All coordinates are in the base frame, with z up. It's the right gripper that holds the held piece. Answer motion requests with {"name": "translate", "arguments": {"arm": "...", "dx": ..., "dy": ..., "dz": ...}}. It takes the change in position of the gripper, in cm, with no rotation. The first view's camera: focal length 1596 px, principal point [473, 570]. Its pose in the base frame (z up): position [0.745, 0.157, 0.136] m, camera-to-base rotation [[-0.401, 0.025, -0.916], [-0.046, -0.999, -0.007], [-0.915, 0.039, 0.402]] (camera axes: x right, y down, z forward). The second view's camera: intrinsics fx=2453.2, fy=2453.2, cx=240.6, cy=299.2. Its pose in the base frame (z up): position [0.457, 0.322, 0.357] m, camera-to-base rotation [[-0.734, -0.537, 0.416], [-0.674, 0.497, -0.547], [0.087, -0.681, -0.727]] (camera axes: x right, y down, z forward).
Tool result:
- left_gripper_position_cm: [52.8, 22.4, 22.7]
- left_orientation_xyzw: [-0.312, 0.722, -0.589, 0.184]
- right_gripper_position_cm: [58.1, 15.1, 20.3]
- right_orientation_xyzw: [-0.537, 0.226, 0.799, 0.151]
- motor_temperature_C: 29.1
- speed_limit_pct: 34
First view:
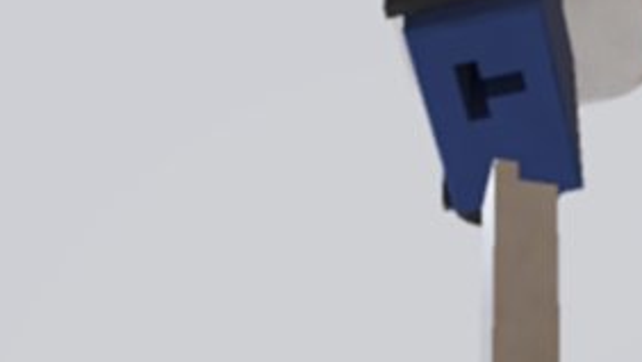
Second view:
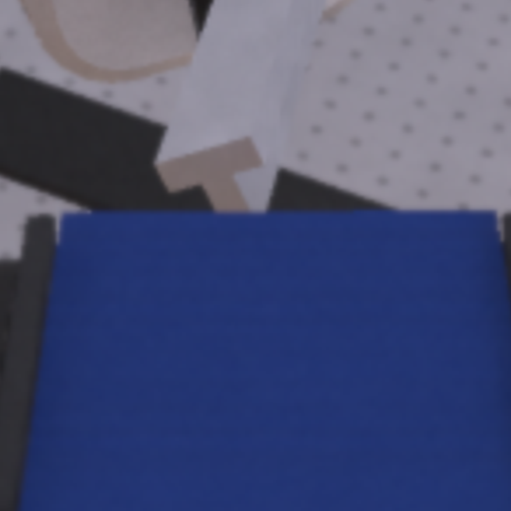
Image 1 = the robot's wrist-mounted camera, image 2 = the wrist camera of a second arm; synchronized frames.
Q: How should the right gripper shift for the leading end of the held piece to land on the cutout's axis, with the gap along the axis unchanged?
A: {"name": "translate", "arguments": {"arm": "right", "dx": 0.1, "dy": 0.0, "dz": 0.4}}
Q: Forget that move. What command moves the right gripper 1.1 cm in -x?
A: {"name": "translate", "arguments": {"arm": "right", "dx": -1.1, "dy": 0.0, "dz": 0.0}}
